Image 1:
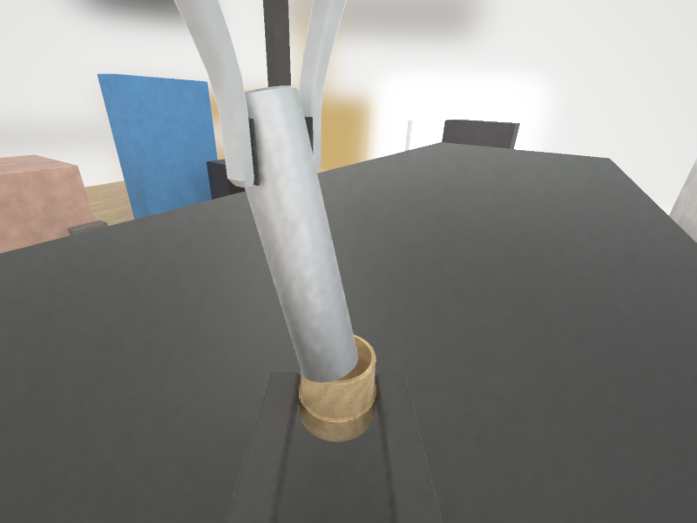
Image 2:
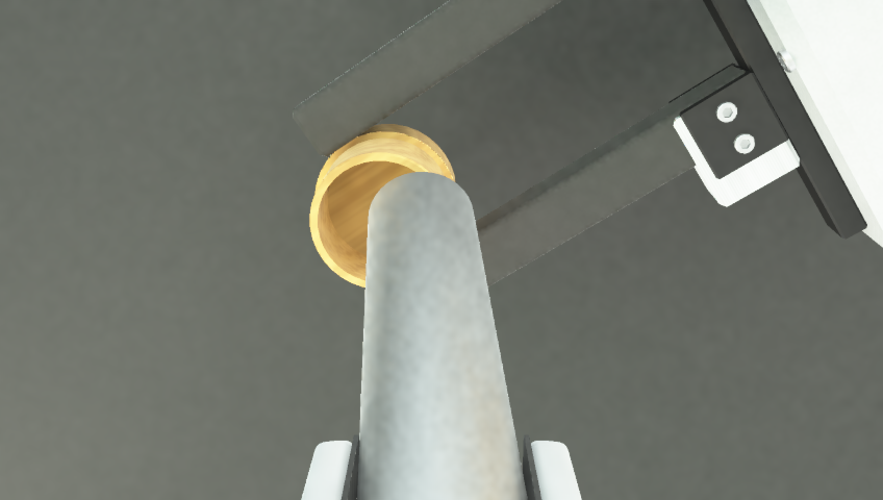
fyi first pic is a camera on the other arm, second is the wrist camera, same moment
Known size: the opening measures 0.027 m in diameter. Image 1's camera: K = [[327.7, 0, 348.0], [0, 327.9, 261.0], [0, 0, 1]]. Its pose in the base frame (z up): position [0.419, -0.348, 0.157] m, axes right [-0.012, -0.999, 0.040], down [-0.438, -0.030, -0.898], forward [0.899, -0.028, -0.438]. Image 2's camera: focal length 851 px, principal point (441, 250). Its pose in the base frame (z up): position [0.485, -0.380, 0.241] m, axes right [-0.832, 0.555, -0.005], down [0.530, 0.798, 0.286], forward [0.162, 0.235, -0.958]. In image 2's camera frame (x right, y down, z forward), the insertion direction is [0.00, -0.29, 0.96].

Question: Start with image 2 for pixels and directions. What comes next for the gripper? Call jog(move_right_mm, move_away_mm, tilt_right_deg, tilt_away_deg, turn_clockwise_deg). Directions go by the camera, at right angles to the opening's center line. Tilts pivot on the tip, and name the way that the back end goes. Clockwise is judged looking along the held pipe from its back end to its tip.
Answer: jog(-8.3, 3.5, -6, -13, 0)
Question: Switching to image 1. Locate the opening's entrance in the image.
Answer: (338, 355)
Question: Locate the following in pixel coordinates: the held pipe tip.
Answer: (329, 361)
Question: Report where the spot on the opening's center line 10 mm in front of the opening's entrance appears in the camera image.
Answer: (338, 335)
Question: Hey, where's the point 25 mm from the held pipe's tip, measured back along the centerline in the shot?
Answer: (314, 303)
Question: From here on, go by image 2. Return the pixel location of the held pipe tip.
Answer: (421, 219)
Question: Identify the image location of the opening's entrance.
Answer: (380, 223)
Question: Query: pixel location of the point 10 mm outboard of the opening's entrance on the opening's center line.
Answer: (377, 236)
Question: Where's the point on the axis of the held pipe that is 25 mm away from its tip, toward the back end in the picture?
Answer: (425, 284)
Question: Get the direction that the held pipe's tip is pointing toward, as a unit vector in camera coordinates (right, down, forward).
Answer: [-0.06, -0.51, 0.86]
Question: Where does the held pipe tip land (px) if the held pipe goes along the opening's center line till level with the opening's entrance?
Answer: (421, 214)
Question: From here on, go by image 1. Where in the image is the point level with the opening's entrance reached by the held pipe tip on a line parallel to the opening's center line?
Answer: (329, 370)
